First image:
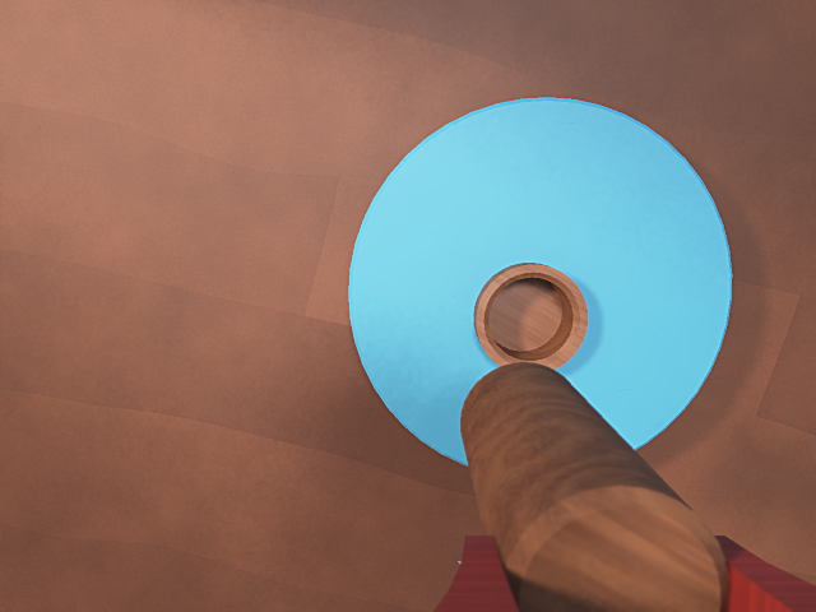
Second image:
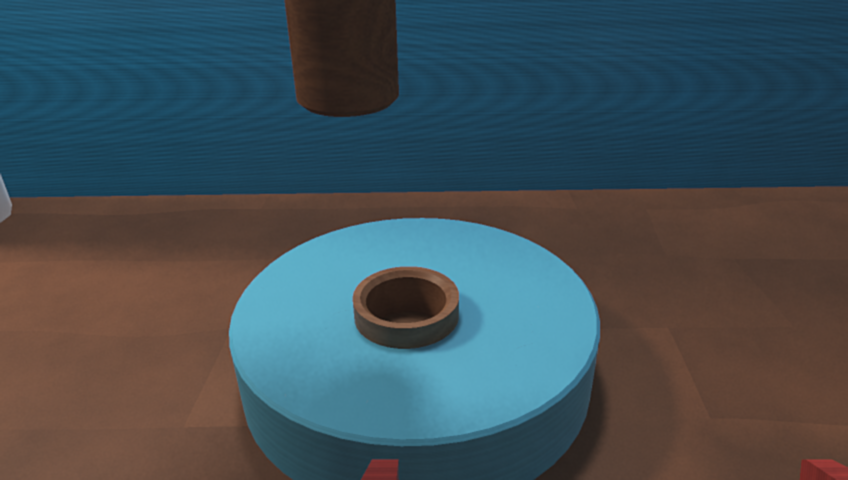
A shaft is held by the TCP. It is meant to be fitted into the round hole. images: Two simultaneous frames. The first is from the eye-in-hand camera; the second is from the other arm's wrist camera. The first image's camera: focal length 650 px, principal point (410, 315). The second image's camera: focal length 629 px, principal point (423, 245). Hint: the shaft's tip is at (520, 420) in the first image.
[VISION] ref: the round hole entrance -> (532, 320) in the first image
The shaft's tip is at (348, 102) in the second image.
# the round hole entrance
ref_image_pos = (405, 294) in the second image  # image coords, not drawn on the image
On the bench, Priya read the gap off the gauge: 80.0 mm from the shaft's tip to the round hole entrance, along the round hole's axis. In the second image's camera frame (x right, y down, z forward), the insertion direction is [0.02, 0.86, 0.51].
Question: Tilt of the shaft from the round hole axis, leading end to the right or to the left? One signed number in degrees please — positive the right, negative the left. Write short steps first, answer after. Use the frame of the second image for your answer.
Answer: Leading end at (348, 102)
20 mm back along its center line: (343, 31)
If it were straight, that would be at (343, 31)
The difference has a component of 0.0 px to the left
At about 3.63 px/mm, that's 0.0 / 3.63 = 0.0 mm
Its rear end leans asin(0.0 / 20) = 0° that way
Answer: 0

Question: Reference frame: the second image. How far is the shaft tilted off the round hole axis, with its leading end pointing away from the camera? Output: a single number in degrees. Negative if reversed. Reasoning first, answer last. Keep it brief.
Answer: If it were straight, the shaft would be seen about 72° from end-on
It's seen about 72° from end-on
Its rear end leans 72 - 72 = 0°
Answer: 0

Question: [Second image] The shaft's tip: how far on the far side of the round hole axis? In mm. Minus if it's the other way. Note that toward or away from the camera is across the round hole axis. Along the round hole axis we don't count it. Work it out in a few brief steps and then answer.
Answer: The second image: leading end at (348, 102), round hole at (405, 294)
The first image: leading end at (520, 420), round hole at (532, 320)
Let g be the gap along the axis, d the offset away from the second image's camera, and s the offset to the right in the second image
s ≈ -15.2 mm
In the second image it looks 57.0 mm out along the axis: 0.82 g + 0.58 d + 0.02 s = 57.0
In the first image it looks 20.0 mm across the axis (down is positive): -0.85 d - 0.53 s = 20.0
Solving: g = 79.8 mm, d = -14.1 mm
Answer: -14.1

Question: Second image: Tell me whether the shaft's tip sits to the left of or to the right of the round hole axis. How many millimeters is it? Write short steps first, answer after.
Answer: Leading end at (348, 102), round hole at (405, 294)
Gap along the axis ≈ 80.0 mm
Pushed straight in, it lands at (365, 320)
Its miss has a component of 41.4 px to the left
Scale that way ≈ 2.72 px/mm
Offset = 41.4 / 2.72 = 15.2 mm
Answer: left, 15.2 mm
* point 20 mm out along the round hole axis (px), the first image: (543, 330)
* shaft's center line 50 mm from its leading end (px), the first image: (571, 514)
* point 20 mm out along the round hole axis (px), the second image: (404, 249)
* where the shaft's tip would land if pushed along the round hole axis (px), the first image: (484, 352)
